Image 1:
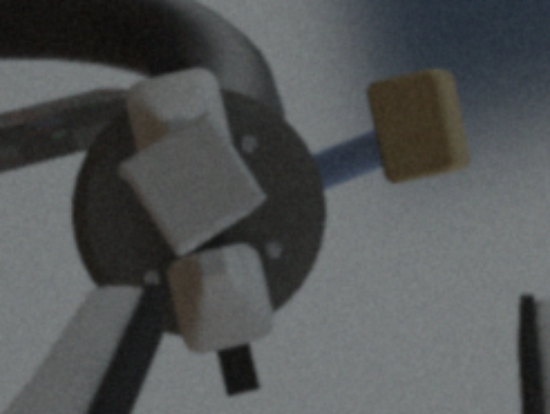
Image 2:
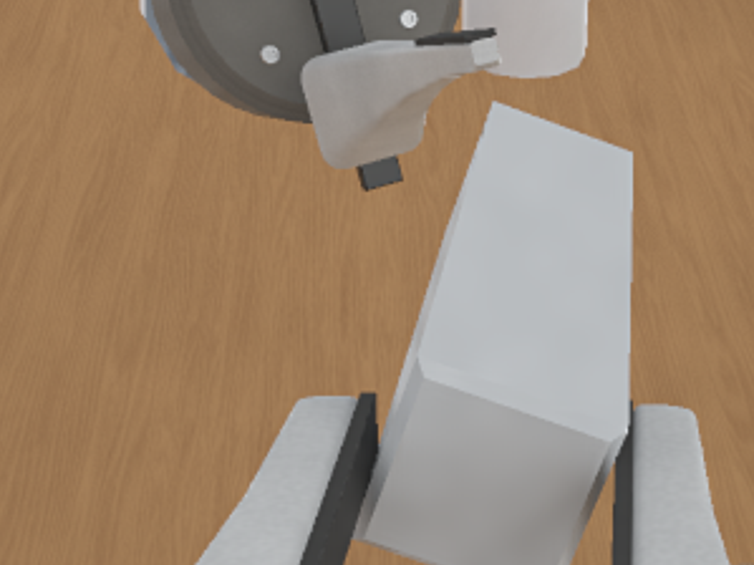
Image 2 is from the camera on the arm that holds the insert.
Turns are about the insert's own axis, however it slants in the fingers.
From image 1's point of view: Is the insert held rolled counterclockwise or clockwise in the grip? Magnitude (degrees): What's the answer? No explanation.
20° counterclockwise
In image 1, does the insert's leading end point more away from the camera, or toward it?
toward
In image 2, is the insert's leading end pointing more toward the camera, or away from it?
away
